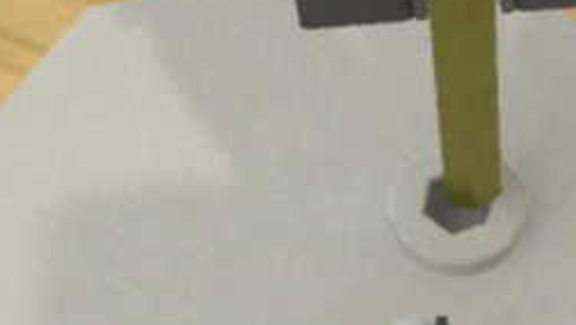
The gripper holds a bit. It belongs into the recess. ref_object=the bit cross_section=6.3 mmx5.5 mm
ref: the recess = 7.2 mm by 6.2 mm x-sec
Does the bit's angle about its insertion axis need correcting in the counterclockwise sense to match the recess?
No.

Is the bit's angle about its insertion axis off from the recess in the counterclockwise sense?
Yes.

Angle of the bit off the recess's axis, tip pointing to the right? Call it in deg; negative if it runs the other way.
0

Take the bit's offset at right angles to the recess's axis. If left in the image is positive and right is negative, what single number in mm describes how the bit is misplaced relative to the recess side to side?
-1 mm

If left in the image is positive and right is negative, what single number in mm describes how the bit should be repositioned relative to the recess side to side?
+1 mm

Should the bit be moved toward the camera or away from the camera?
toward the camera

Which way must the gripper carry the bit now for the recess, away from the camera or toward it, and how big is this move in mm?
Toward the camera, 2 mm.

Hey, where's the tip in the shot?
[472, 184]

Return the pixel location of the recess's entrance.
[458, 200]

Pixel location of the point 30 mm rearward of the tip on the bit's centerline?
[461, 13]

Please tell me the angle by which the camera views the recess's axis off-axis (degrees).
28°

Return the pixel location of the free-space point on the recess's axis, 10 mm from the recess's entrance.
[454, 149]

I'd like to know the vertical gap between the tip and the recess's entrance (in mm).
0 mm

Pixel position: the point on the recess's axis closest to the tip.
[458, 199]

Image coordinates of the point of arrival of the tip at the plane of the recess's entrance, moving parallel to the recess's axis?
[472, 185]
